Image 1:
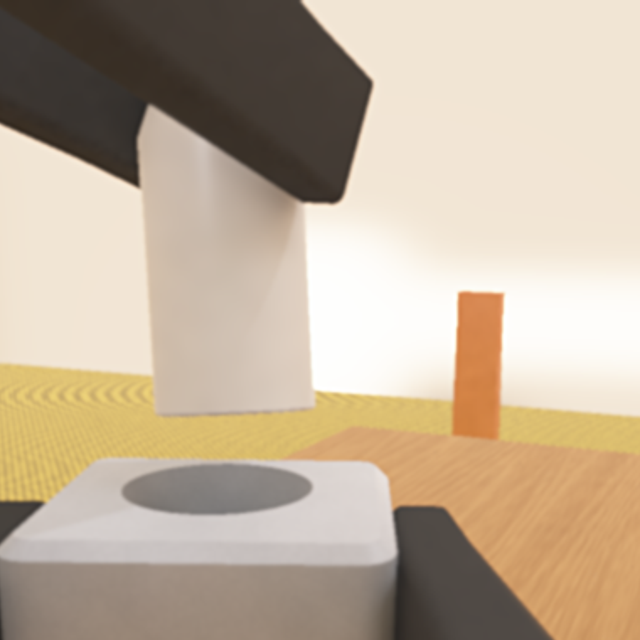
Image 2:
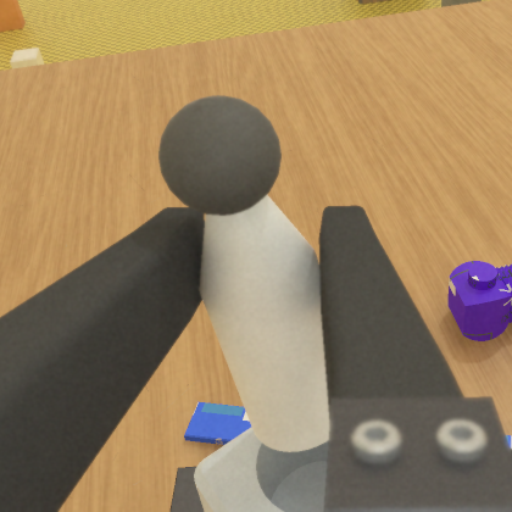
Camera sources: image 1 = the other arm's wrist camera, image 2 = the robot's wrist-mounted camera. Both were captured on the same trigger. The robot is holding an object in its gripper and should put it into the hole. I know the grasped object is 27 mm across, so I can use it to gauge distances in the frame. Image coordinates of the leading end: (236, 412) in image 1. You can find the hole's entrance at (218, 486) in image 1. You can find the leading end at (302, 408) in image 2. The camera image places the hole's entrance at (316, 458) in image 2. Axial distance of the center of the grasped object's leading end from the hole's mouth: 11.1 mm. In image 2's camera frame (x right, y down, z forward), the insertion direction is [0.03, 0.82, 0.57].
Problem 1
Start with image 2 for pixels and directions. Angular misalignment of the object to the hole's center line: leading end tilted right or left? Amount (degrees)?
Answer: right, 7 deg

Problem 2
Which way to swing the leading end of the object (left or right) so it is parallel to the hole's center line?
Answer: left

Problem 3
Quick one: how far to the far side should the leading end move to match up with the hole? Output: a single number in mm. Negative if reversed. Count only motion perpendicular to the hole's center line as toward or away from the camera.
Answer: -7.6

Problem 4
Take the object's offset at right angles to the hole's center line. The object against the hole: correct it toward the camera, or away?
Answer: toward the camera

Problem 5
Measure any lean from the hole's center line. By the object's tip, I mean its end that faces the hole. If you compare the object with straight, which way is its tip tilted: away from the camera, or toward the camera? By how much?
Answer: Toward the camera, 6 degrees

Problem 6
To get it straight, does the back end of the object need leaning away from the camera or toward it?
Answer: Toward the camera
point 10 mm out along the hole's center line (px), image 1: (217, 427)
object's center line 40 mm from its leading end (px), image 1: (223, 172)
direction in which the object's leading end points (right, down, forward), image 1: [0.04, 1.00, 0.09]
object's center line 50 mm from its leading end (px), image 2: (252, 253)
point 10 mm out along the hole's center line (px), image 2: (313, 435)
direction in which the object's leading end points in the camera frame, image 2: [0.17, 0.85, 0.49]
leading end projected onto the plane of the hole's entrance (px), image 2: (306, 434)
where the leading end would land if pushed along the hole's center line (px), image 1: (237, 475)

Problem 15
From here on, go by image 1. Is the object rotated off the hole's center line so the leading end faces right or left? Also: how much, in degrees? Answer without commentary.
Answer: right, 2 deg

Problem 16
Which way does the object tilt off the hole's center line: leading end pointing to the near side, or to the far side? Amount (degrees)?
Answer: near side, 9 deg

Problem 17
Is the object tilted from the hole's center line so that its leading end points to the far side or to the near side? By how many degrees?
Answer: near side, 9 deg

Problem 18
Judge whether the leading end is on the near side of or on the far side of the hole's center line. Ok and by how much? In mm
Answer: far side, 7.1 mm

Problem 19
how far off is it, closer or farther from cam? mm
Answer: farther, 7.1 mm
